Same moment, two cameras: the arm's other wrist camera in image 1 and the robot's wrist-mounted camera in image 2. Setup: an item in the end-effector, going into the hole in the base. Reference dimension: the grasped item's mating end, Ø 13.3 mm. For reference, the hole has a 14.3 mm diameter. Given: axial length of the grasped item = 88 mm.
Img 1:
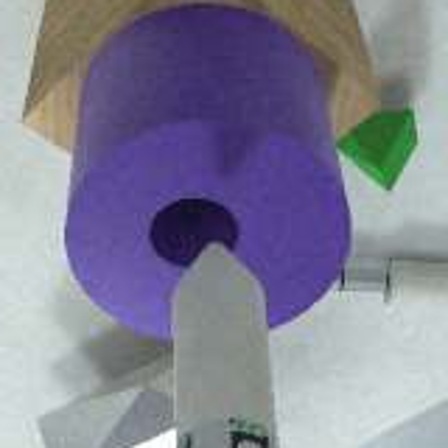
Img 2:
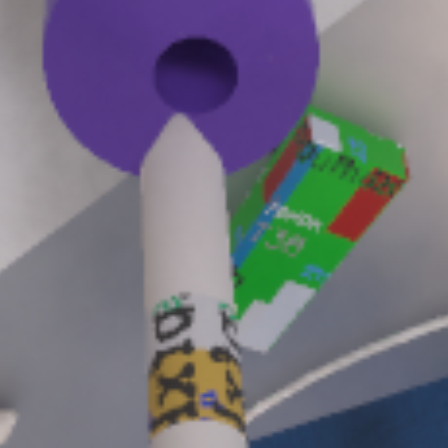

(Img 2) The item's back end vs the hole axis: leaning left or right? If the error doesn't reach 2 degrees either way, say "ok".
ok

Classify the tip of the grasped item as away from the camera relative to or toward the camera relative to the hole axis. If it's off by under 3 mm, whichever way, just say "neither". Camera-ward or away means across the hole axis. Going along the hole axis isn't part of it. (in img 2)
neither
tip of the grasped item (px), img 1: [215, 250]
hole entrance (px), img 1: [194, 233]
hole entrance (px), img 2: [195, 77]
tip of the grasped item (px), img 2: [178, 122]
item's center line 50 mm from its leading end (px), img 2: [193, 361]
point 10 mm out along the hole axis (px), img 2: [198, 117]
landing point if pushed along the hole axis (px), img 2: [177, 90]
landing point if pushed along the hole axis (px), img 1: [213, 221]
